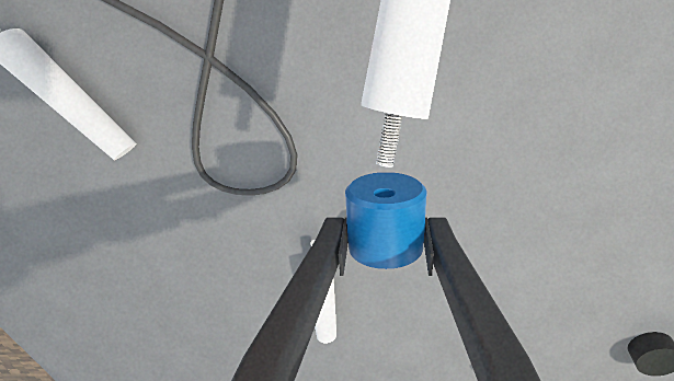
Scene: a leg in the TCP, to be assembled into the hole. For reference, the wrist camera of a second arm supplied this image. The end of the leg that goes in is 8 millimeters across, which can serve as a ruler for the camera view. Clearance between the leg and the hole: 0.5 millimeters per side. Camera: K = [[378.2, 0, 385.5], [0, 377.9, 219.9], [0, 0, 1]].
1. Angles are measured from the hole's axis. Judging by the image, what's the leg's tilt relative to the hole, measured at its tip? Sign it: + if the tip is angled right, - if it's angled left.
-10.7°
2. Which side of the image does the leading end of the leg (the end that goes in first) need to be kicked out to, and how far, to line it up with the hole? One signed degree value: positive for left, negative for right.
-10.7°
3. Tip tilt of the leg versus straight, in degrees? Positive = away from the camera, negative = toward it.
-9.9°
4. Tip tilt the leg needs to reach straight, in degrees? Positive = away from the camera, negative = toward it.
+9.9°
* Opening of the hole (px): (384, 192)
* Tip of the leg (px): (384, 164)
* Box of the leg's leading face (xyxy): [375, 162, 393, 167]
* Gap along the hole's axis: 12 mm
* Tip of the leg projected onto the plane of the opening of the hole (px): (384, 189)
